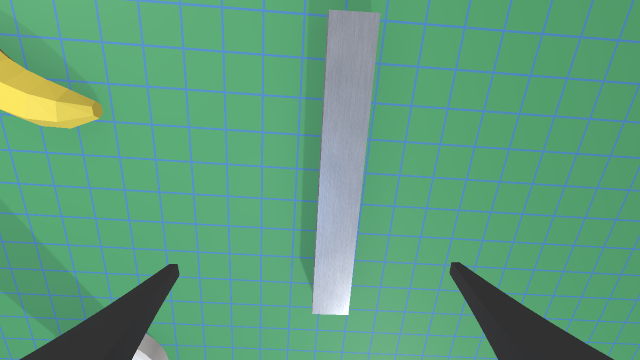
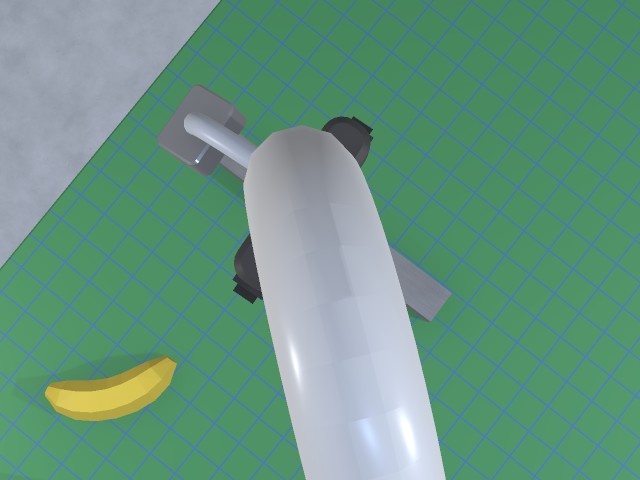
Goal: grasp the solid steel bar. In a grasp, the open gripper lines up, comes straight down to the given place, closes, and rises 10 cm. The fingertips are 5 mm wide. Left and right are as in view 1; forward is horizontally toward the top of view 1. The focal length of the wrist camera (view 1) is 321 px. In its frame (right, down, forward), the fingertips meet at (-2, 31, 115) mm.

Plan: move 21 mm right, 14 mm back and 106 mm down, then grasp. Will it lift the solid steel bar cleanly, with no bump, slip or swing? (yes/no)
no

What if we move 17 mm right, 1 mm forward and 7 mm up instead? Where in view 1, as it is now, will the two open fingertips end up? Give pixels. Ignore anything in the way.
(219, 279) and (508, 278)

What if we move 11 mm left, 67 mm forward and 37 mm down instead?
(160, 66) and (409, 67)

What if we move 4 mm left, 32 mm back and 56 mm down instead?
(221, 254) and (396, 253)

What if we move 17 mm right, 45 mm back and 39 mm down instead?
(254, 294) and (439, 293)

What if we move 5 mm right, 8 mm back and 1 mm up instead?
(194, 288) and (462, 286)

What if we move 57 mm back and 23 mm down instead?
(215, 339) and (415, 337)

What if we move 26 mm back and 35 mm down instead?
(215, 269) and (414, 268)

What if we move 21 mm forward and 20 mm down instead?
(190, 191) and (437, 190)
